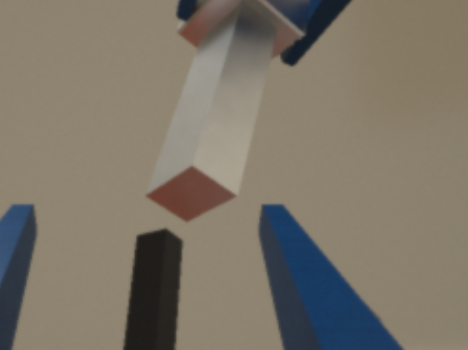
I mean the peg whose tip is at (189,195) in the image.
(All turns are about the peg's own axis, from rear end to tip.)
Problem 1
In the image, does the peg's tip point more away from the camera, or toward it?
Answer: Toward

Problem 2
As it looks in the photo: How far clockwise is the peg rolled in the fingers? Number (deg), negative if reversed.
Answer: 15.2
